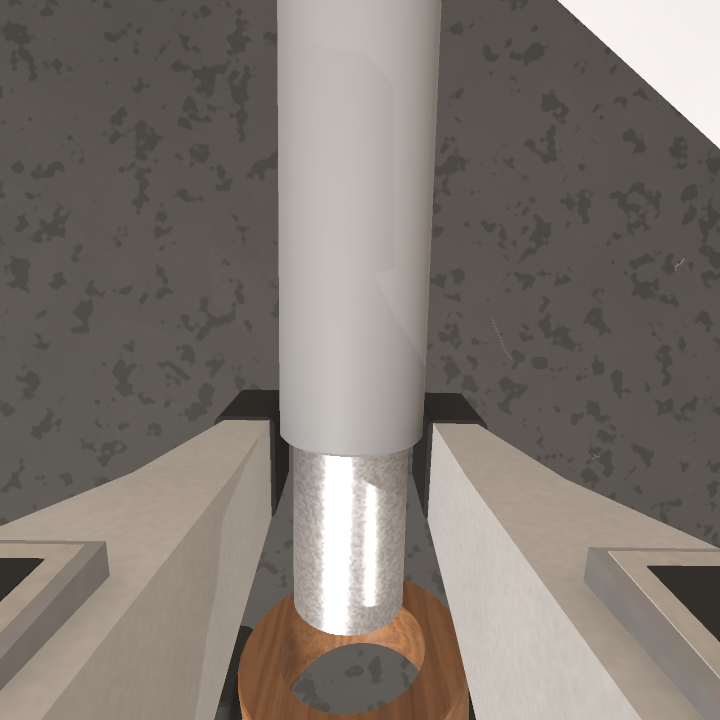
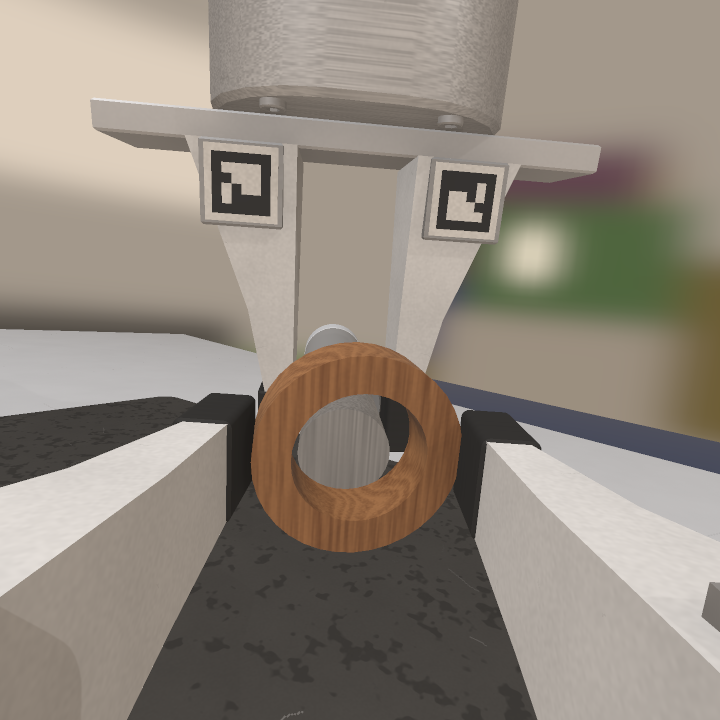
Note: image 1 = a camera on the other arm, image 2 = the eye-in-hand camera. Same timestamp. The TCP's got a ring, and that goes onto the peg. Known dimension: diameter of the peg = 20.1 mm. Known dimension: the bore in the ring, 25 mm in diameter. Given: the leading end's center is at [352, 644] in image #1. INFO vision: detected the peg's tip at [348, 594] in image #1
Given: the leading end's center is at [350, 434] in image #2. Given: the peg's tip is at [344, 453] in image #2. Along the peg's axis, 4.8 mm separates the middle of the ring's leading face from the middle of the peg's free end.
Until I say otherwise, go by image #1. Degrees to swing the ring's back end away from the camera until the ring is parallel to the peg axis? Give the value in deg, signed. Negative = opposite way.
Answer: -2
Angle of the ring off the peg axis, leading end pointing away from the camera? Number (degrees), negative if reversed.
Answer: -2
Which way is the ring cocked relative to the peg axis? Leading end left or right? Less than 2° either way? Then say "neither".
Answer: Left
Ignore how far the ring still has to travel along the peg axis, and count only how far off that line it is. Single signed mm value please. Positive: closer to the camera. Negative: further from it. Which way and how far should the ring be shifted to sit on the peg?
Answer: -6.4
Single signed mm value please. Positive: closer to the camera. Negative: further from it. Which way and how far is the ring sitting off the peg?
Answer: 6.4
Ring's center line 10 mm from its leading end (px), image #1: [356, 693]
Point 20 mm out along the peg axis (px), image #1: [346, 689]
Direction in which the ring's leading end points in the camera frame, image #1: [-0.08, -0.98, -0.18]
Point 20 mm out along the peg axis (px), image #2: [349, 501]
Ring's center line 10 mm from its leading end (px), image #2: [359, 456]
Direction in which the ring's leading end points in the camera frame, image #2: [-0.18, -0.25, 0.95]
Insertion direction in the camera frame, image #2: [-0.08, -0.22, 0.97]
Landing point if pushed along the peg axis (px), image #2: [349, 425]
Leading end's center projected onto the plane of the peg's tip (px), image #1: [352, 619]
